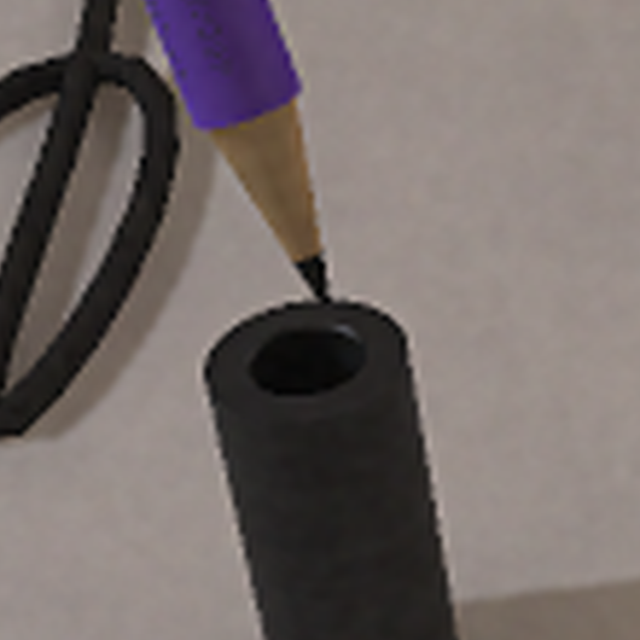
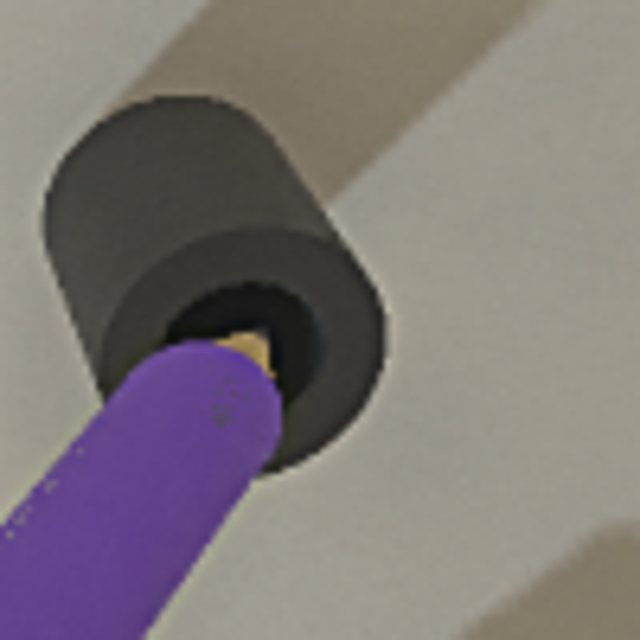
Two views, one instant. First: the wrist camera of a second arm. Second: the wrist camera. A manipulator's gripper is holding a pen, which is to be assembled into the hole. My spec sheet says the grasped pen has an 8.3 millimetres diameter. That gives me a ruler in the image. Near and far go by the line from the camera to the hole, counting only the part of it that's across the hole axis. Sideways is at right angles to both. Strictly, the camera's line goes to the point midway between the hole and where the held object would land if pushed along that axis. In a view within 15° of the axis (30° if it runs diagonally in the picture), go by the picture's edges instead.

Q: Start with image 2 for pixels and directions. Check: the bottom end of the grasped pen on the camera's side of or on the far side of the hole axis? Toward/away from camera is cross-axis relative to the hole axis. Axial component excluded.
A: camera's side
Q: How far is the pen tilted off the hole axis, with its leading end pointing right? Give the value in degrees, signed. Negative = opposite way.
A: +16.7
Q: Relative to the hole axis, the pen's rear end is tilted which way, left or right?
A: left
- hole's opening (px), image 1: (306, 359)
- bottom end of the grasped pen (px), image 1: (325, 302)
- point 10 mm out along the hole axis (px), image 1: (284, 249)
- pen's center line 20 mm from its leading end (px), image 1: (227, 52)
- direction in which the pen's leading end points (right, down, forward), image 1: [0.29, 0.85, 0.43]
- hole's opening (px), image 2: (240, 357)
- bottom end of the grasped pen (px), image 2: (261, 335)
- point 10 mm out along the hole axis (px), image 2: (269, 413)
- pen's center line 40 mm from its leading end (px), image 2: (78, 571)
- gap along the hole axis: 4 mm
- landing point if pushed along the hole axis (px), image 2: (249, 314)
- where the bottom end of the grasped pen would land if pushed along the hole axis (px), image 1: (333, 344)
